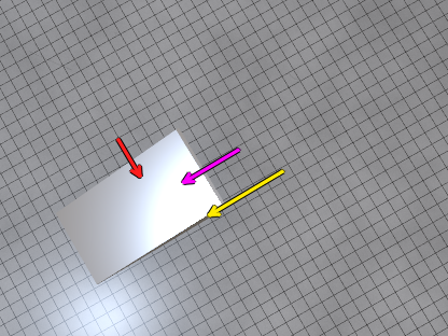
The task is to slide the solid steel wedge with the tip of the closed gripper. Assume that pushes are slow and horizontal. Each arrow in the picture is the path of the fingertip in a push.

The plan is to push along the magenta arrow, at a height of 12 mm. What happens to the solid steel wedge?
It slides along with almost no turn.
